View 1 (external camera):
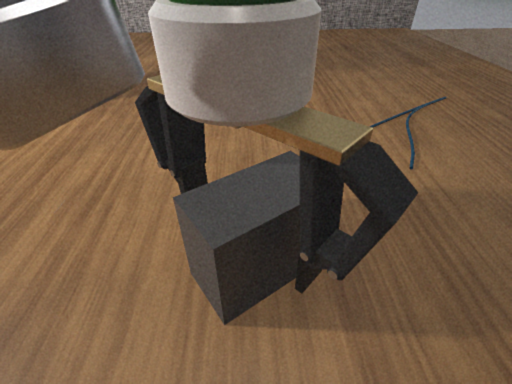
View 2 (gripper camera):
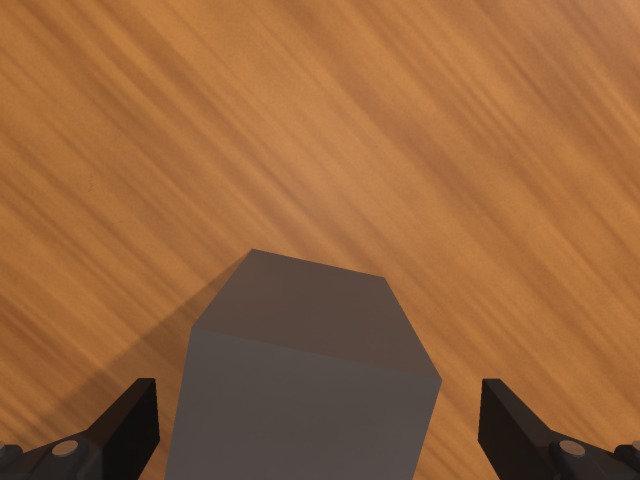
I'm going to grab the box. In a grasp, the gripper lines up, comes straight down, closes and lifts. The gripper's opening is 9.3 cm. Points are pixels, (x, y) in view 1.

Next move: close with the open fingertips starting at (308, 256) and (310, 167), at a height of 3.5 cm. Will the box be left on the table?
Yes.
